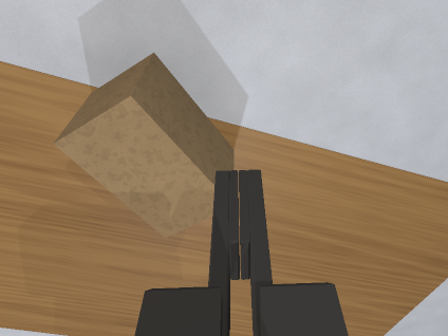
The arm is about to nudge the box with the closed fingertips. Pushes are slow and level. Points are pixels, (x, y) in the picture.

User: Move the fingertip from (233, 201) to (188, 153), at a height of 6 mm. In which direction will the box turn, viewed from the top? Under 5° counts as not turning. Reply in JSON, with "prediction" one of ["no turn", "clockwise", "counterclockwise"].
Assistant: {"prediction": "no turn"}
